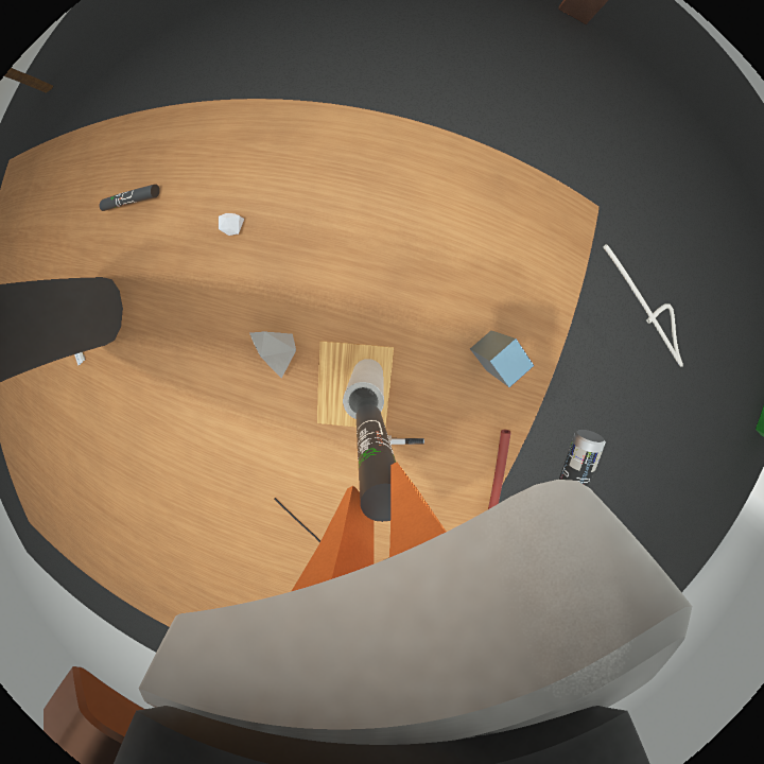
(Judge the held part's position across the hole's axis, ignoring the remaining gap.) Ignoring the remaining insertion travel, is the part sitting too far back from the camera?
Yes.
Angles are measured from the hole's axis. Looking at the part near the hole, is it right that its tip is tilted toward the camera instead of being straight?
No
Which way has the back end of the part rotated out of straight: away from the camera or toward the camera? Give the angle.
Toward the camera, 5°
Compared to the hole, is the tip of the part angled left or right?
Left.
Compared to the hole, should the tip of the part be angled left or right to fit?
Right.
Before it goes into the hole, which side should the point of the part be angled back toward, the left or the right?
It should be angled back toward the right.
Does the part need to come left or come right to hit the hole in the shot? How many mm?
Left, 4 mm
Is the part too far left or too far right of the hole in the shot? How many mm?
Right, 4 mm
